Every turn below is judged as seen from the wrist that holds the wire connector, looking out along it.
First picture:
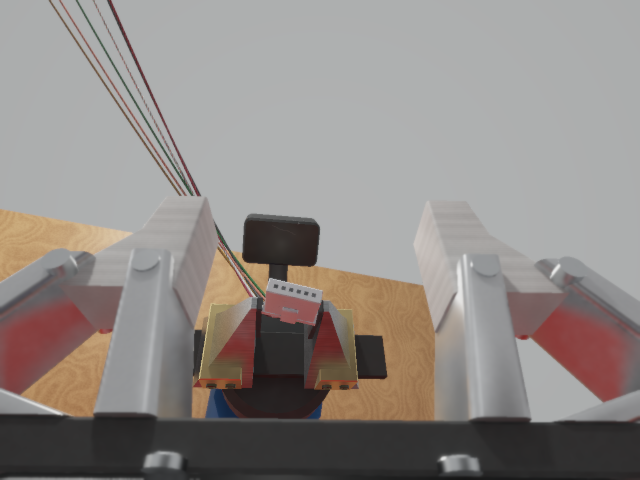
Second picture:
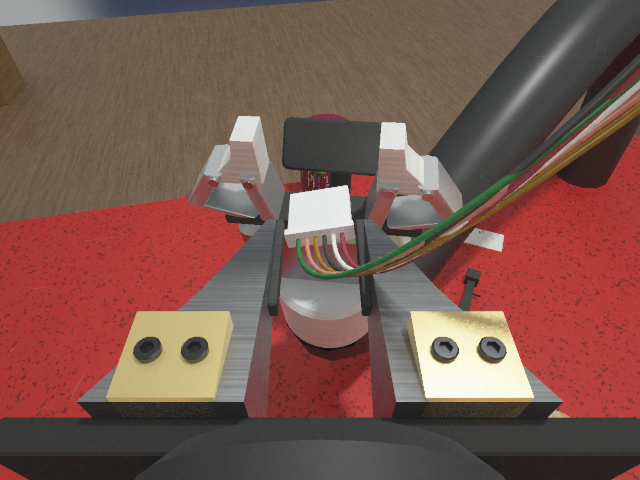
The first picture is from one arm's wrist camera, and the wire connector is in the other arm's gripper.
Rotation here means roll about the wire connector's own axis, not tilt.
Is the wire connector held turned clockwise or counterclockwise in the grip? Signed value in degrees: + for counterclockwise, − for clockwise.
11
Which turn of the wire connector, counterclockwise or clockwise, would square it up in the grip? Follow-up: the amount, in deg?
11° clockwise
